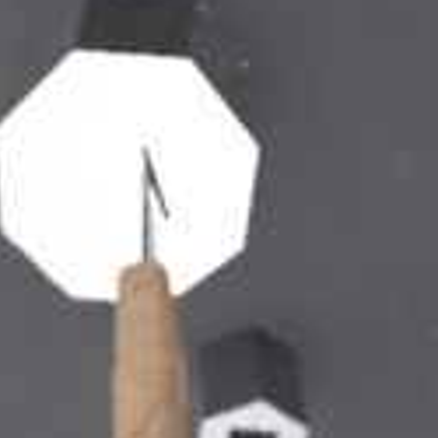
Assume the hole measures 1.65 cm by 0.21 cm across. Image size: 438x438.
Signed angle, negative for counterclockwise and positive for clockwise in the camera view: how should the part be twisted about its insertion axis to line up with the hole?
-9°

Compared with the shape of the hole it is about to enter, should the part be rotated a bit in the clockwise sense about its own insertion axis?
No

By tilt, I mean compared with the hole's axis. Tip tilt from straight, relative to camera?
6° toward the camera.

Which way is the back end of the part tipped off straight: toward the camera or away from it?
The back end is tipped away from the camera.

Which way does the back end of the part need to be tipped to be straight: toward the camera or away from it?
The back end needs to be tipped toward the camera.

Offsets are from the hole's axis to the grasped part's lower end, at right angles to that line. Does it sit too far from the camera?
No.

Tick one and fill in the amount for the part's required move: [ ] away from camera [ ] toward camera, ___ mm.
Away from camera, 3.0 mm

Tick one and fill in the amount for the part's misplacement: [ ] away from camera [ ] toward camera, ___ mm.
Toward camera, 3.0 mm

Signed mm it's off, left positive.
1.3 mm

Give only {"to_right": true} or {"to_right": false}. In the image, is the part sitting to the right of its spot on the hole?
{"to_right": false}

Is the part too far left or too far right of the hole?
left

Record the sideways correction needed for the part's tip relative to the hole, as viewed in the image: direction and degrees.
Right, 2°

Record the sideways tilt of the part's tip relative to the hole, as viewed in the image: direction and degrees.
Left, 2°

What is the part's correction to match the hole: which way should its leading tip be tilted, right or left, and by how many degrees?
Right, 2 degrees
